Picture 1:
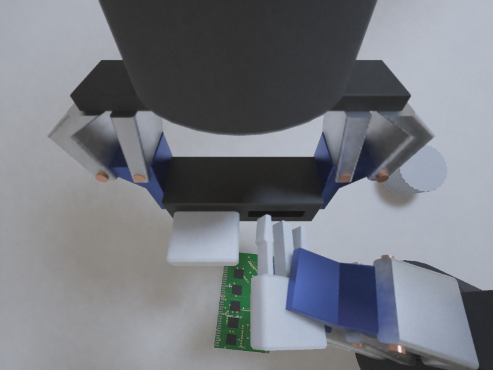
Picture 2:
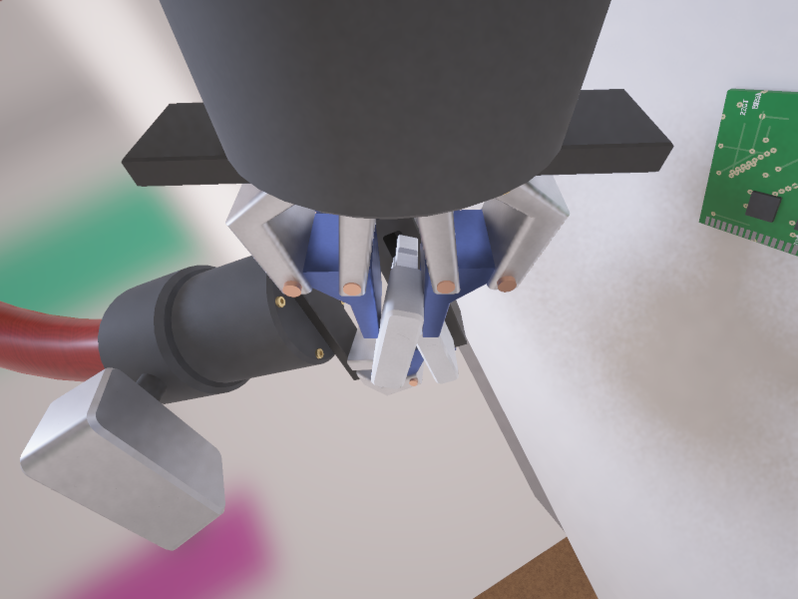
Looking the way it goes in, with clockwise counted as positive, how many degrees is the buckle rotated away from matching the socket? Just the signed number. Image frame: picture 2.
+34
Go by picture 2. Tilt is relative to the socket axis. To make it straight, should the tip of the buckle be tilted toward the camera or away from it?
The tip should be tilted 2° away from the camera.
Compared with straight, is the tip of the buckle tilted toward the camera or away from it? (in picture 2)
The tip is tilted 2° toward the camera.
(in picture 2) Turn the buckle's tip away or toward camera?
away
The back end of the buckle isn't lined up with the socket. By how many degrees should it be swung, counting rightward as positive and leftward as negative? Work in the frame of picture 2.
+2°
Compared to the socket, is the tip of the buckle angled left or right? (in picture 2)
Right.
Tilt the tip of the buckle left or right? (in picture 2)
Left
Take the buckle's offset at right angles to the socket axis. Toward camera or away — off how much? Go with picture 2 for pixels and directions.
2.0 mm toward the camera.
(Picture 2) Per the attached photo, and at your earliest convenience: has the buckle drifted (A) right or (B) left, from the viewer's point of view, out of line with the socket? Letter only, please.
B
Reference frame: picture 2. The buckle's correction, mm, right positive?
1.1 mm
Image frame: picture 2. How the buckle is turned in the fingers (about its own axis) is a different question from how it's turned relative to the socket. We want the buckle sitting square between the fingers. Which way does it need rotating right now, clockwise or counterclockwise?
It needs rotating counterclockwise, by 13°.
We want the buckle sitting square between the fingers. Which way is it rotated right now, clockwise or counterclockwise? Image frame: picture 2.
Right now it's rotated clockwise, by 13°.
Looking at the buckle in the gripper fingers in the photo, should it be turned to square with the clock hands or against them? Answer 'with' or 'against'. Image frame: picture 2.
against
